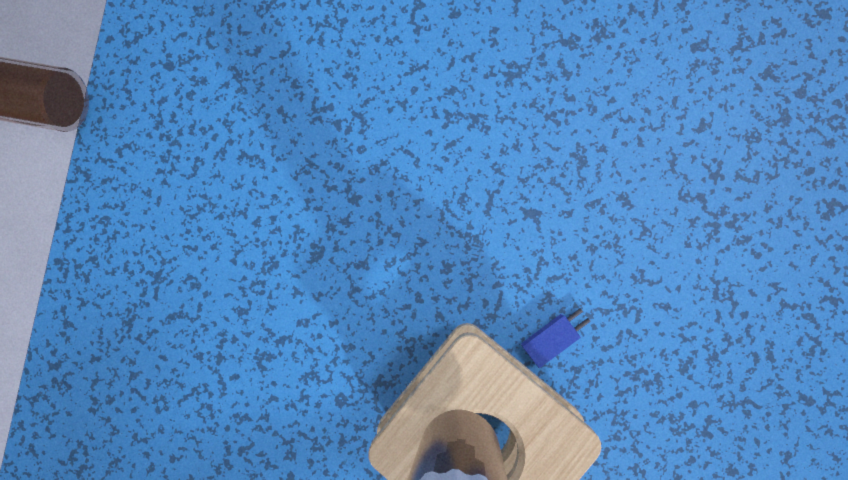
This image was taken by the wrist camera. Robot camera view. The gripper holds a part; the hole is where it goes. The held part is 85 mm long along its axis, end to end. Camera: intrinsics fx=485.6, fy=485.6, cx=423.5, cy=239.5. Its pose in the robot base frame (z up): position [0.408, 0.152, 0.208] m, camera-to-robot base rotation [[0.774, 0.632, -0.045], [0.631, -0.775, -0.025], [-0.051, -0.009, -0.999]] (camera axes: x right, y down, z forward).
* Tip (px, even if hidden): [459, 449]
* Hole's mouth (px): [479, 454]
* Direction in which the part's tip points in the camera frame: [0.09, 0.14, 0.99]
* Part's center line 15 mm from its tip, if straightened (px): [461, 471]
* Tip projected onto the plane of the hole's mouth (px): [459, 437]
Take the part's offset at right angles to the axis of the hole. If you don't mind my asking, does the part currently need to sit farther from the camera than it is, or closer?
farther
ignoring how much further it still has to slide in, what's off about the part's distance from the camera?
it's too close
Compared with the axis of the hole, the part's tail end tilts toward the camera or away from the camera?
Toward
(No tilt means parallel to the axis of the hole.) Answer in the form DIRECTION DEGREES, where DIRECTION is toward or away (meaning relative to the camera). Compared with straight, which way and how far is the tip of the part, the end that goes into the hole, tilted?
away 7
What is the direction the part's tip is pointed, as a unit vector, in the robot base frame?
[0.11, -0.07, -0.99]
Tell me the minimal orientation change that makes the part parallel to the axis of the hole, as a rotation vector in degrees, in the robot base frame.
[4, 6, 0]
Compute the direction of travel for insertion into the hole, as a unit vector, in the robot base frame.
[0.00, 0.00, -1.00]
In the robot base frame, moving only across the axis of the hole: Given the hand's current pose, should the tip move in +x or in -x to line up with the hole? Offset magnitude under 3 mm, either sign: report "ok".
+x
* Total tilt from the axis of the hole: 8°
